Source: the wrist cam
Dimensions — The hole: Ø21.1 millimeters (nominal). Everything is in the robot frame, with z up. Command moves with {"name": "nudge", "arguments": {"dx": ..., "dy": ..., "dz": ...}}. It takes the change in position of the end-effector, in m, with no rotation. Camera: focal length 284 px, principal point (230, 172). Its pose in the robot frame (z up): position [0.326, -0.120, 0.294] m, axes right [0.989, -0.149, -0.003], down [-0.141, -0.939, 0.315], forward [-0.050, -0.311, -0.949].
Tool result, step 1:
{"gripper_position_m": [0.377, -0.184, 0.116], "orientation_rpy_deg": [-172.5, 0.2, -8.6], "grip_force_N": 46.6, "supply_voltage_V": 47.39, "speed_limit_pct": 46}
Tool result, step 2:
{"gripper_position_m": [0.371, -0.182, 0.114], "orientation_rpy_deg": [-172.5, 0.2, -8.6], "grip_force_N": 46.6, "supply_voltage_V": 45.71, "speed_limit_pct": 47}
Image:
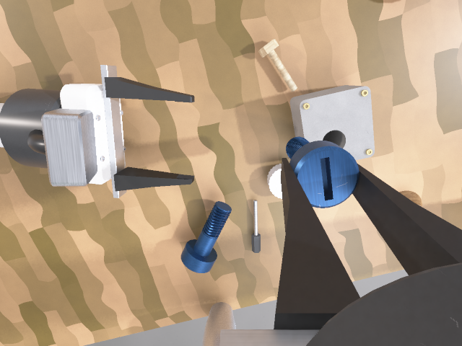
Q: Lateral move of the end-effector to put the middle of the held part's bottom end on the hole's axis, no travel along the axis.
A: {"name": "nudge", "arguments": {"dx": 0.037, "dy": -0.005, "dz": 0.000}}

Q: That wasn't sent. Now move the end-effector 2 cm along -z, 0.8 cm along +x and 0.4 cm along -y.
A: {"name": "nudge", "arguments": {"dx": 0.008, "dy": -0.004, "dz": -0.020}}
